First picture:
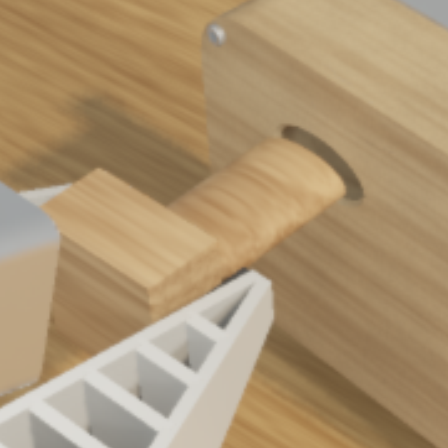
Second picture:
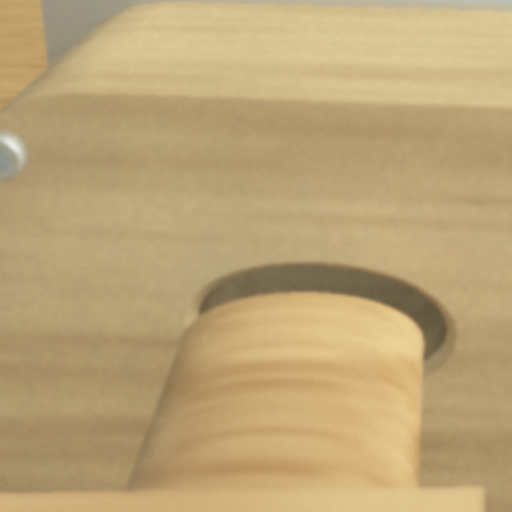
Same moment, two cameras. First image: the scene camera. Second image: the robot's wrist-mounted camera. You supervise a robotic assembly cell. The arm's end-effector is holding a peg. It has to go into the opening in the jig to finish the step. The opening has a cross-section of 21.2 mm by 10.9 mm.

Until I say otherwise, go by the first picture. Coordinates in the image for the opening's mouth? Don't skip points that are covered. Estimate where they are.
(318, 165)
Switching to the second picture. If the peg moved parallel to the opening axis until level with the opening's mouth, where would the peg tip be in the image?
(308, 323)
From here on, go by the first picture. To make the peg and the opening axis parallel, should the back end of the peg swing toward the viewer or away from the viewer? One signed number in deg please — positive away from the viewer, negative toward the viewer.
3
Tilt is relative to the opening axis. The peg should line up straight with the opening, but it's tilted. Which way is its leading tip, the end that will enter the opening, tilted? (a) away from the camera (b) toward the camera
a
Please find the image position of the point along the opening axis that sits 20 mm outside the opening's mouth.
(229, 218)
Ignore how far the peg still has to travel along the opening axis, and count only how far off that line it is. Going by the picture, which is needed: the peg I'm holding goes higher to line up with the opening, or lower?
lower
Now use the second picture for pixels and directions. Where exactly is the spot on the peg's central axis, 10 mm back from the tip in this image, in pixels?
(287, 417)
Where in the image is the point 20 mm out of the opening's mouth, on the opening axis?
(262, 499)
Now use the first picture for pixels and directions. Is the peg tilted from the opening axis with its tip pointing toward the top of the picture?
Yes
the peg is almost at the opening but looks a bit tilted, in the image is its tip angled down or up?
its tip is angled up.
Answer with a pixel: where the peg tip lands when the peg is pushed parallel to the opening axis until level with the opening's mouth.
(314, 160)
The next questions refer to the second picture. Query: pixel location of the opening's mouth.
(319, 329)
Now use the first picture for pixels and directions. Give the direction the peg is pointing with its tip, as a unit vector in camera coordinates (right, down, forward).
[0.69, -0.47, 0.55]
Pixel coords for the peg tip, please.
(305, 166)
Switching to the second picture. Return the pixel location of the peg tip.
(303, 338)
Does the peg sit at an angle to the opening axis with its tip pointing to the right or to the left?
Left
